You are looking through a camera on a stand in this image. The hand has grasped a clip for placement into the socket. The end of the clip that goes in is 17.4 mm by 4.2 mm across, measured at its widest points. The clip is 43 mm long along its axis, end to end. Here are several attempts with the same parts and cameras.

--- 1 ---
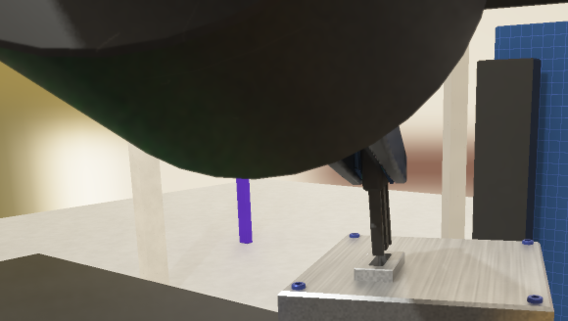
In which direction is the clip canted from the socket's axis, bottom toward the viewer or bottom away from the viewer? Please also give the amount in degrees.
away, 2.9 degrees

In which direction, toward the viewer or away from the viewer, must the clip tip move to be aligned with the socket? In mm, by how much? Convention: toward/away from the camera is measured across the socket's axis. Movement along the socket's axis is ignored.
toward, 4.8 mm

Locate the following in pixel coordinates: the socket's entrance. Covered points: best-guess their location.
(380, 259)

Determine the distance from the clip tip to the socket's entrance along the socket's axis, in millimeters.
2.5 mm

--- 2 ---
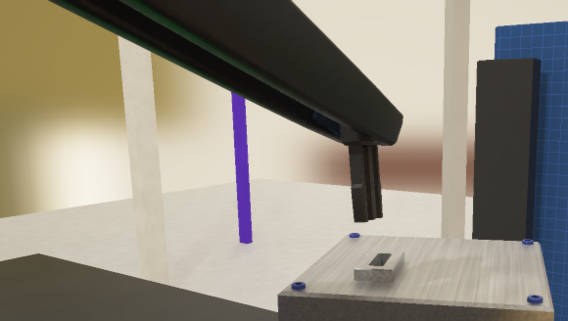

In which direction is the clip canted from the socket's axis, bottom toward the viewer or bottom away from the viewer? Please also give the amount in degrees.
toward, 6.5 degrees

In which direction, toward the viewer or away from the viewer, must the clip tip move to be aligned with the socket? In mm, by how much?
away, 22.0 mm

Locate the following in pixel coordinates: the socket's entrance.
(380, 259)

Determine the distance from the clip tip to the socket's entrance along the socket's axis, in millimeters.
19.0 mm

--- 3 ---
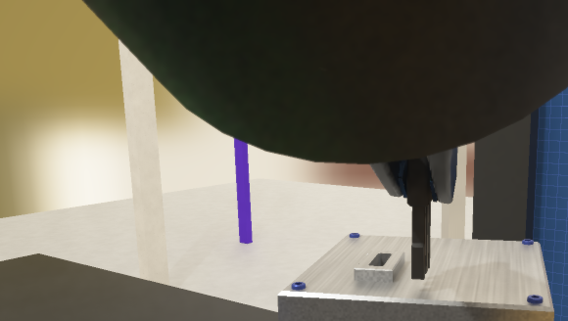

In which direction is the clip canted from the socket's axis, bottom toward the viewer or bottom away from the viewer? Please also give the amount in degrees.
0.0 degrees

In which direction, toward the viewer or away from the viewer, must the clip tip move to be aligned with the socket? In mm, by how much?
away, 18.3 mm

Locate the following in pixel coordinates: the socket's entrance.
(380, 259)

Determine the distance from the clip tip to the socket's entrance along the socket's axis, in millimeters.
0.2 mm

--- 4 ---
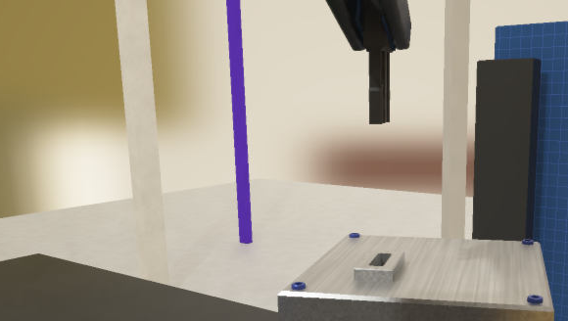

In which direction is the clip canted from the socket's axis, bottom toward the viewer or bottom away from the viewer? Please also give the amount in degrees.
0.0 degrees

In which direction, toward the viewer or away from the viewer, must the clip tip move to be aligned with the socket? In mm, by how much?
0.0 mm

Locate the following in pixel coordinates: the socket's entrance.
(380, 259)

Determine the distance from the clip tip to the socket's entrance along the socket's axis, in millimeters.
49.0 mm

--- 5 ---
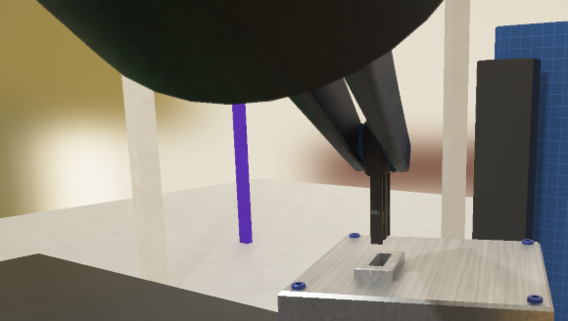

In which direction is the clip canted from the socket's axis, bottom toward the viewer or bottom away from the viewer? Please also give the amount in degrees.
0.0 degrees

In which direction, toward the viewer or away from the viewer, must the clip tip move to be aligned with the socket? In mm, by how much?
toward, 0.1 mm

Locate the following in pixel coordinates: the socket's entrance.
(380, 259)

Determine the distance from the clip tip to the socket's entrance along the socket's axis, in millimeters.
7.5 mm

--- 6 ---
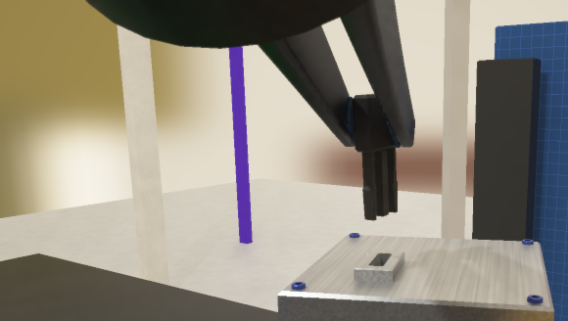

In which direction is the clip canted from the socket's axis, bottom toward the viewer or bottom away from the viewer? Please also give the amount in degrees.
away, 2.2 degrees

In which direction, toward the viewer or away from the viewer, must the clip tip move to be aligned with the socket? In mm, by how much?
toward, 1.7 mm

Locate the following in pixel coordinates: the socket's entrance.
(380, 259)

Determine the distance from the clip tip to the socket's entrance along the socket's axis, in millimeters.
16.0 mm

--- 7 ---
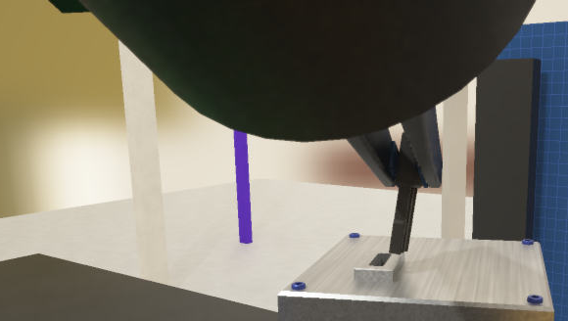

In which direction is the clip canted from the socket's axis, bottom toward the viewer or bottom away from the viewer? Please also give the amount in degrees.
toward, 7.5 degrees

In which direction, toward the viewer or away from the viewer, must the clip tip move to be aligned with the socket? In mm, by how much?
toward, 1.0 mm

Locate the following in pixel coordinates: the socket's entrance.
(380, 259)

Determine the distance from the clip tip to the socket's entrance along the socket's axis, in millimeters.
2.5 mm

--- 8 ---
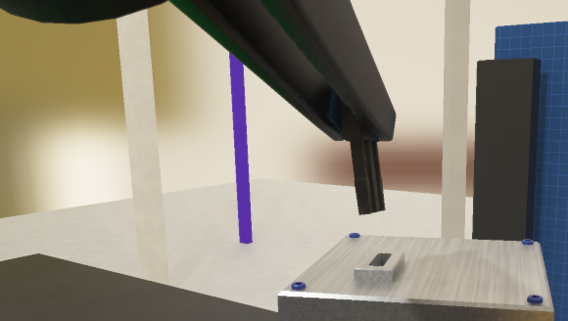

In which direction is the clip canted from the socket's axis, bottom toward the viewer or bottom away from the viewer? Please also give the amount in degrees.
toward, 8.1 degrees

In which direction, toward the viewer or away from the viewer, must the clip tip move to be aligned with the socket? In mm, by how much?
away, 13.8 mm

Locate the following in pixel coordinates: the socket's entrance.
(380, 259)

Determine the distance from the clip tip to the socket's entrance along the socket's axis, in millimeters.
19.9 mm
